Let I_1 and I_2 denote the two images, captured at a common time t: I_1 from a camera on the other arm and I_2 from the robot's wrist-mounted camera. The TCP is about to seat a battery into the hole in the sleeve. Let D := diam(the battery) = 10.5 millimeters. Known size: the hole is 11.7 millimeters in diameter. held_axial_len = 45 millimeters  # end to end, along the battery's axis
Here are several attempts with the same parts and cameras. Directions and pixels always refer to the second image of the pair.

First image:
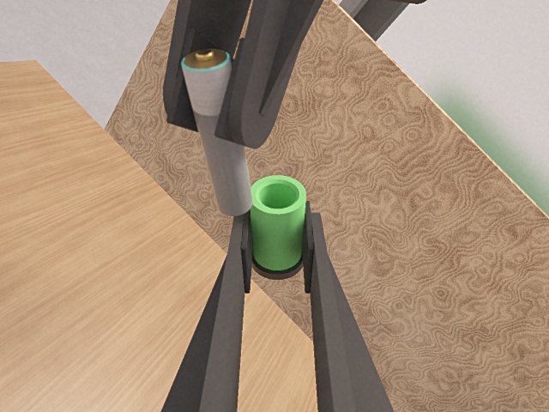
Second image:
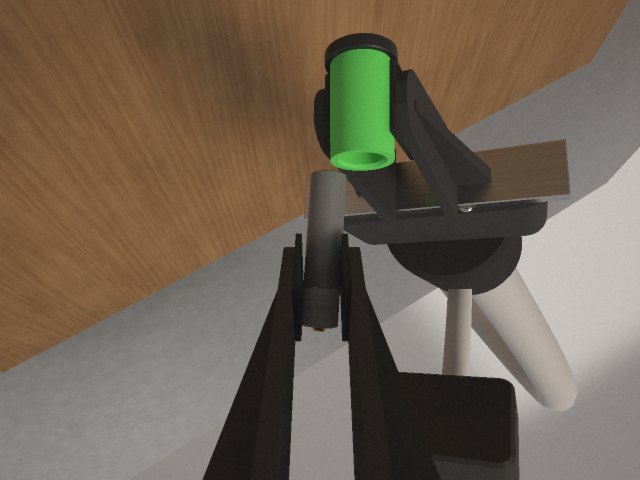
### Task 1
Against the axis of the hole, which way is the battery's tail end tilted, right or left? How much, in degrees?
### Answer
Left, 4 degrees
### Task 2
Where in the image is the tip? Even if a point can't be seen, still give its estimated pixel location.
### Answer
[328, 174]
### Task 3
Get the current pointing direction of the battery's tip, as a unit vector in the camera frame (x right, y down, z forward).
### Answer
[0.06, -0.99, 0.11]

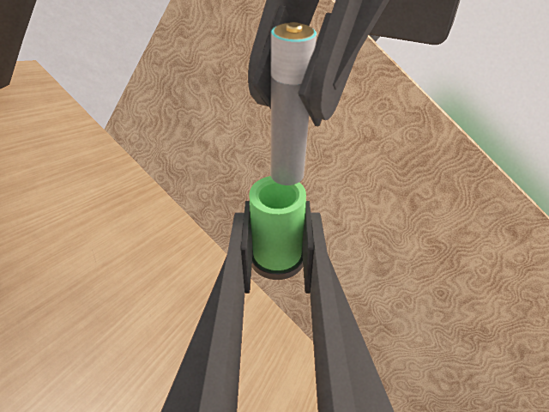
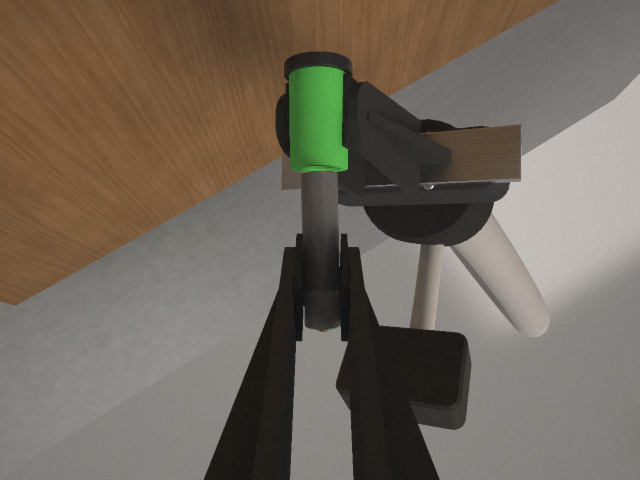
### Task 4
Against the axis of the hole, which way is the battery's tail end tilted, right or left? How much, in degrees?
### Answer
Right, 1 degree
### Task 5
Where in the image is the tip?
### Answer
[318, 172]
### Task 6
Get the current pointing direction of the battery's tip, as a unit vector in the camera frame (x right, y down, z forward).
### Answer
[-0.03, -1.00, -0.03]

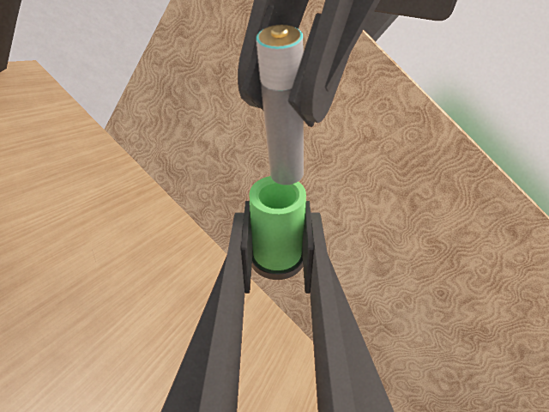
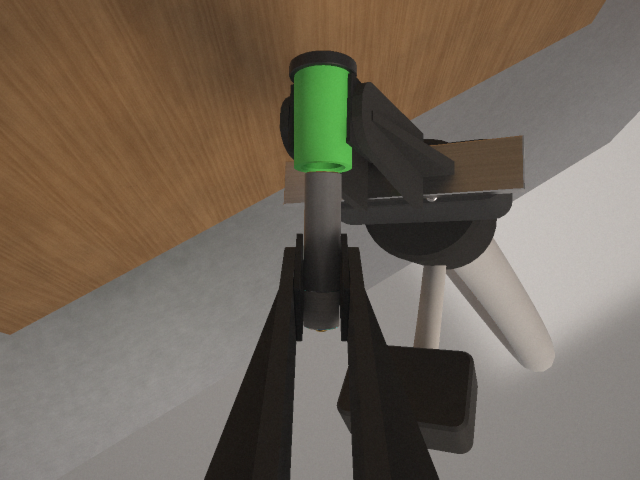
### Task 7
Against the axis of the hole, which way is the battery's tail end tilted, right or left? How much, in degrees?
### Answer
Left, 1 degree
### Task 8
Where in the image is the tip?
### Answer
[323, 172]
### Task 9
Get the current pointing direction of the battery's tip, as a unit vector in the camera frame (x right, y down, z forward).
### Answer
[0.01, -1.00, -0.06]
